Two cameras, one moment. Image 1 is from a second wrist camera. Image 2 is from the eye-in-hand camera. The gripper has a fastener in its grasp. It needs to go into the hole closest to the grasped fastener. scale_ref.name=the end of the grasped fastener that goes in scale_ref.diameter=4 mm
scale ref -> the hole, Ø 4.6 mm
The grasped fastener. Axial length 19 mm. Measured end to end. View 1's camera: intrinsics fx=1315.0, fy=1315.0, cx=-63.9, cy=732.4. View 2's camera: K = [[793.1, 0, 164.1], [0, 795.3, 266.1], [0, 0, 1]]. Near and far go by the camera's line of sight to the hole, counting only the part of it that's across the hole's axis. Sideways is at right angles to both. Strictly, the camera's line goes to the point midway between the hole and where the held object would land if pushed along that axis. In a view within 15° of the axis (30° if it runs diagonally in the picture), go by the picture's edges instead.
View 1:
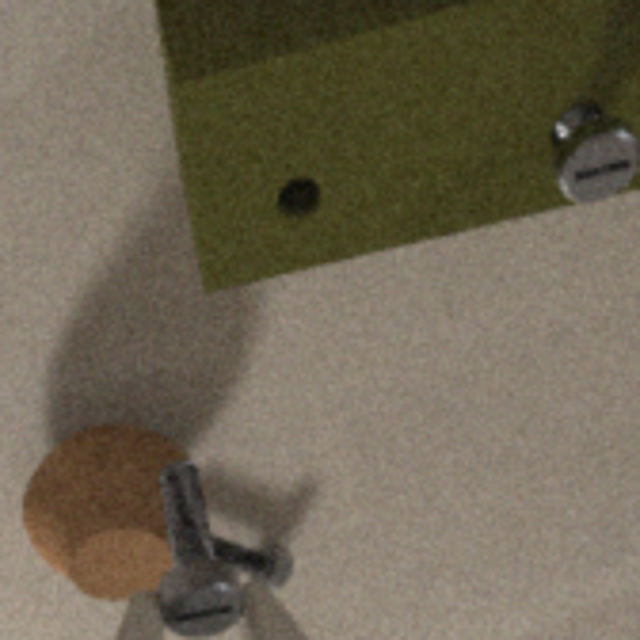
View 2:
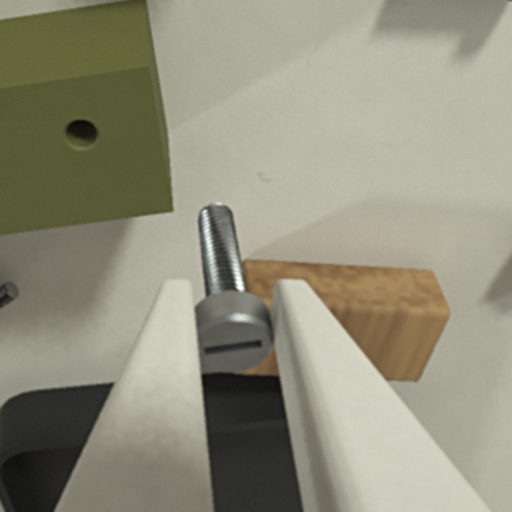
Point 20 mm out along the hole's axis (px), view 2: (74, 220)
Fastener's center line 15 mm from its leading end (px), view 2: (228, 315)
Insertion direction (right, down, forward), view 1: [0.00, -0.80, 0.61]
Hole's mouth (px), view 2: (81, 135)
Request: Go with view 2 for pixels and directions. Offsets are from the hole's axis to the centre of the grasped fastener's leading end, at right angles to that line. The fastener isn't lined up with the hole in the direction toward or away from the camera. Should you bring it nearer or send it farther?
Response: Farther
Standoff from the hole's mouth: 31.5 mm
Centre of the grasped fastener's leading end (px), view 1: (179, 473)
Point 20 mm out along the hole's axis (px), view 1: (333, 309)
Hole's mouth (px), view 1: (299, 198)
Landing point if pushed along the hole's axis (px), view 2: (196, 76)
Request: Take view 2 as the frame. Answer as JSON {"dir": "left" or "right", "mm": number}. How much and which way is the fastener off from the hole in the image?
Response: {"dir": "right", "mm": 16.3}
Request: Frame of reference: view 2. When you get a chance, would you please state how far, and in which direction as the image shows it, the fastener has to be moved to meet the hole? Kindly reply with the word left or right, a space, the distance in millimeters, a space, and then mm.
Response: left 16.3 mm
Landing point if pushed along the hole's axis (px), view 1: (147, 289)
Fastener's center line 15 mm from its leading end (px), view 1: (197, 581)
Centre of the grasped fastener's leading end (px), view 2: (215, 216)
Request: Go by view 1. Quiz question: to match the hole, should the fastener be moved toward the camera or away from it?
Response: Toward it
